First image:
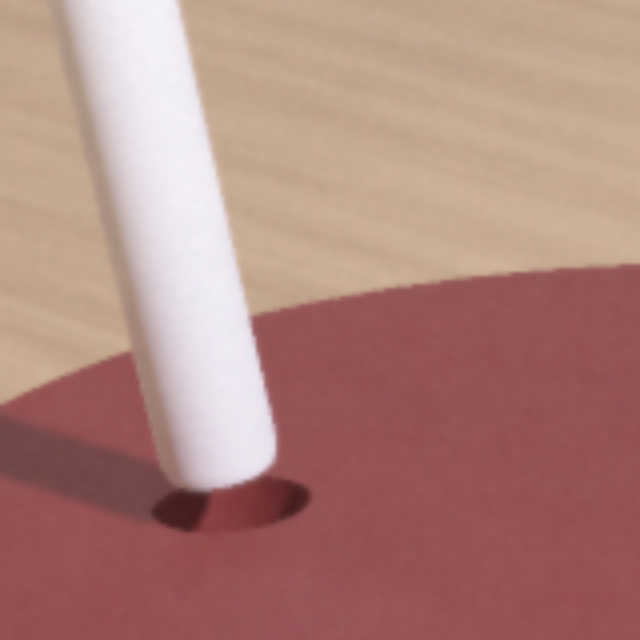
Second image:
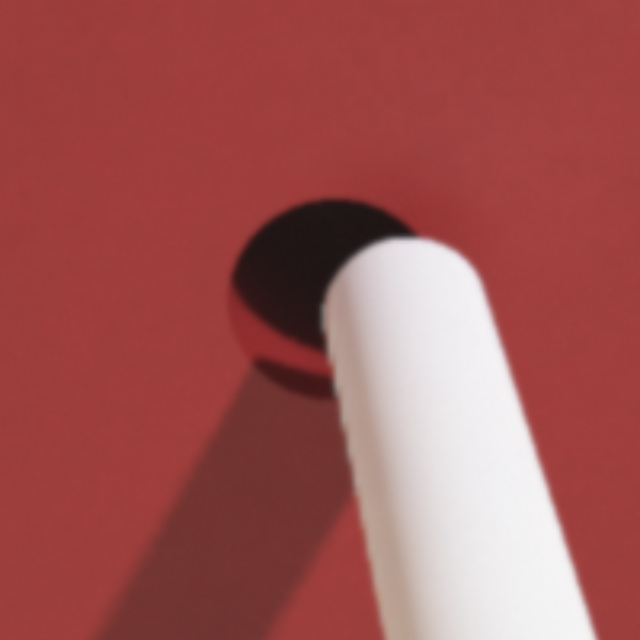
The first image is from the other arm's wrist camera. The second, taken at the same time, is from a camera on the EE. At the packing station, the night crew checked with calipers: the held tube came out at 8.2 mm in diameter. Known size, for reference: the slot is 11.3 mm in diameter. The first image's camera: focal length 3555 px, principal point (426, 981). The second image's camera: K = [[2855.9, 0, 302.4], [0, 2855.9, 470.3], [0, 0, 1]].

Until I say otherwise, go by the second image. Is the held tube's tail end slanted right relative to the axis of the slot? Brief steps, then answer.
Leading end at (402, 306)
30 mm back along its center line: (478, 602)
If it were straight, that would be at (426, 548)
The difference has a component of 50.0 px right
At about 24.1 px/mm, that's 50.0 / 24.1 = 2.1 mm
Its tail end leans asin(2.1 / 30) = 4° that way, so its leading end points left
Answer: yes
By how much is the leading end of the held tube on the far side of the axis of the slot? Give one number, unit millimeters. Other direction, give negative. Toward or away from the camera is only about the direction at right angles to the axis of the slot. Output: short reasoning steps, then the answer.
The second image: leading end at (402, 306), slot at (334, 300)
The first image: leading end at (221, 467), slot at (231, 504)
Let g be the gap along the axis, d the offset away from the second image's camera, and s the offset to the right in the second image
s ≈ 3.5 mm
In the second image it looks 0.4 mm out along the axis: 0.33 g + 0.94 d - 0.03 s = 0.4
In the first image it looks 2.6 mm out along the axis: 0.94 g + 0.12 d - 0.32 s = 2.6
Solving: g = 4.1 mm, d = -0.9 mm
Answer: -0.9
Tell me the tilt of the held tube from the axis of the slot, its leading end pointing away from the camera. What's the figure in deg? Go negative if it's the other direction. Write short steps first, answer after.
If it were straight, the held tube would be seen about 20° from end-on
It's seen about 25° from end-on
Its tail end leans 25 - 20 = 5° away from the camera, so its leading end points toward the camera
Answer: -5
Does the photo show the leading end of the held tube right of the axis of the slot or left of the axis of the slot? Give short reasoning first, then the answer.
Leading end at (402, 306), slot at (334, 300)
Gap along the axis ≈ 4.0 mm
Pushed straight in, it lands at (400, 280)
Its miss has a component of 66.5 px right
Scale that way ≈ 19.09 px/mm
Offset = 66.5 / 19.09 = 3.5 mm
Answer: right
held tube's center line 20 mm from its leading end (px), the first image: (156, 189)
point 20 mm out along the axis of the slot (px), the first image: (199, 225)
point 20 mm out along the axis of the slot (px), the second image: (339, 445)
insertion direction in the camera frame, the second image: [0.00, -0.39, 0.92]
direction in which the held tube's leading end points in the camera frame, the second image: [-0.08, -0.46, 0.88]
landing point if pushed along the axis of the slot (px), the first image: (228, 522)
